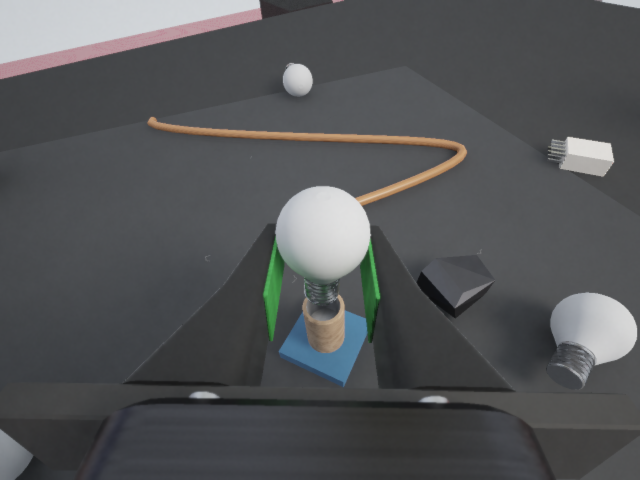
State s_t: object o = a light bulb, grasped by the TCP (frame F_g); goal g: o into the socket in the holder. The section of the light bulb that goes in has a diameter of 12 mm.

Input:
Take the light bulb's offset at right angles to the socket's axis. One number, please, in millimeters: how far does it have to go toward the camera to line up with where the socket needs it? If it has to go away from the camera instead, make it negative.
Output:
-1.8 mm

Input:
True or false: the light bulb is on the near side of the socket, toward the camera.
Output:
True

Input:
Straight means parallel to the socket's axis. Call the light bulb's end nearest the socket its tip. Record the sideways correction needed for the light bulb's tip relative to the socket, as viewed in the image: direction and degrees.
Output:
Right, 4°

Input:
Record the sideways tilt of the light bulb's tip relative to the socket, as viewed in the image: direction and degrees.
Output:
Left, 4°

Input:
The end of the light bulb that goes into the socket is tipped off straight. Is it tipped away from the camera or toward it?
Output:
toward
